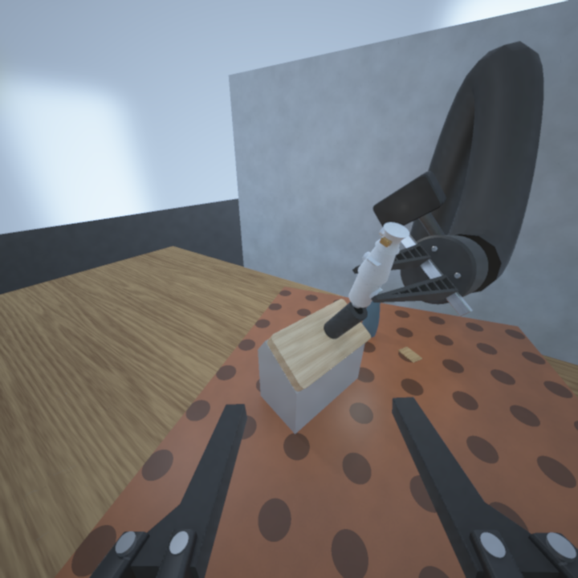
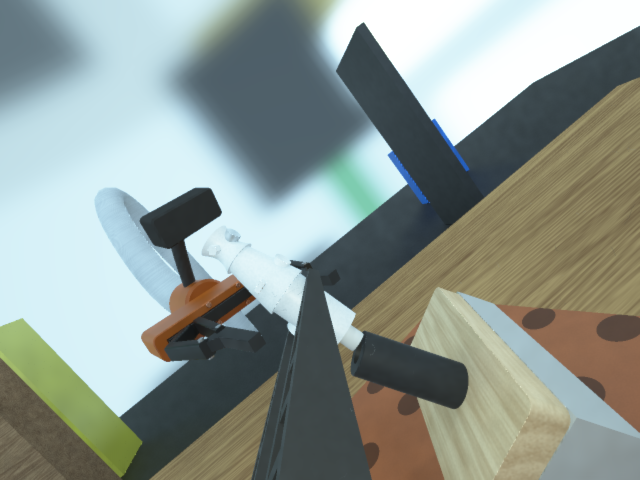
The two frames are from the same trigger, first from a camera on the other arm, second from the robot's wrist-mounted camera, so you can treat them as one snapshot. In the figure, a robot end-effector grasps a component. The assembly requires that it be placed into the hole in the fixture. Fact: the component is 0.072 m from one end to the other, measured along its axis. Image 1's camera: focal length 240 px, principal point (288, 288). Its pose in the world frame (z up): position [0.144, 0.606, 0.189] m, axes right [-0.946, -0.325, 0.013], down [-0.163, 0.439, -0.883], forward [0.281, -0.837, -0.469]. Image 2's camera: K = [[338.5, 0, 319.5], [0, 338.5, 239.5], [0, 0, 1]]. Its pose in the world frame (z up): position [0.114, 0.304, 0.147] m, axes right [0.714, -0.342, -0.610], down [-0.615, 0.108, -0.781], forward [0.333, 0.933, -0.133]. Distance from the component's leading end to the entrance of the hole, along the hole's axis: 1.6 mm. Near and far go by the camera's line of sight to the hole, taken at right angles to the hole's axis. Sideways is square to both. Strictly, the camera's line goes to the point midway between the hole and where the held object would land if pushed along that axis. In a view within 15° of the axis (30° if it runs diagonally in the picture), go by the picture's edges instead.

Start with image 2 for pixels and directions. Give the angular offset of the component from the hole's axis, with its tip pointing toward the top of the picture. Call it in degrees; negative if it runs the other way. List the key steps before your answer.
Tip at (357, 342)
50 mm back along its center line: (256, 270)
If it were straight, that would be at (238, 302)
The difference has a component of 36.1 px toward the top of the picture
At about 2.52 px/mm, that's 36.1 / 2.52 = 14.3 mm
Its back end leans asin(14.3 / 50) = 17° that way, so its tip points toward the bottom of the picture
Answer: -17
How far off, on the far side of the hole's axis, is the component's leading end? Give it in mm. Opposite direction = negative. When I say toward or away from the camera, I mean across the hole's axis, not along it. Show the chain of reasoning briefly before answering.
Image 2: tip at (357, 342), hole at (357, 352)
Image 1: tip at (356, 304), hole at (358, 309)
Let g be the gap along the axis, d the offset away from image 2's camera, and s the offset downward in image 2
s ≈ -3.7 mm
In image 2 it looks 1.0 mm out along the axis: 0.98 g + 0.21 d = 1.0
In image 1 it looks 1.6 mm out along the axis: 0.75 g - 0.61 d + 0.26 s = 1.6
Solving: g = 1.5 mm, d = -2.3 mm
Answer: -2.3
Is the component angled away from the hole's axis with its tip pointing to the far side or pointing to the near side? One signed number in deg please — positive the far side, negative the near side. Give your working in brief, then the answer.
If it were straight, the component would be seen about 78° from end-on
It's seen about 80° from end-on
Its back end leans 80 - 78 = 2° to the far side, so its tip points to the near side
Answer: -2
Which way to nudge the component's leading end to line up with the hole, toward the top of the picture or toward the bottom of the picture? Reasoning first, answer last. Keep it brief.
Tip at (357, 342), hole at (357, 352)
Gap along the axis ≈ 1.6 mm
Pushed straight in, it lands at (361, 343)
Its miss has a component of 9.6 px toward the top of the picture
Scale that way ≈ 2.58 px/mm
Offset = 9.6 / 2.58 = 3.7 mm
Answer: down
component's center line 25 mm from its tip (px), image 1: (367, 283)
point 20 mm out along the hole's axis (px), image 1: (374, 296)
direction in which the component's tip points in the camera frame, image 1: [-0.12, 0.66, 0.74]
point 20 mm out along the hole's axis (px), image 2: (310, 336)
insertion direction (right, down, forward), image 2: [0.95, 0.32, 0.01]
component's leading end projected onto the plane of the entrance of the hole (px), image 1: (355, 304)
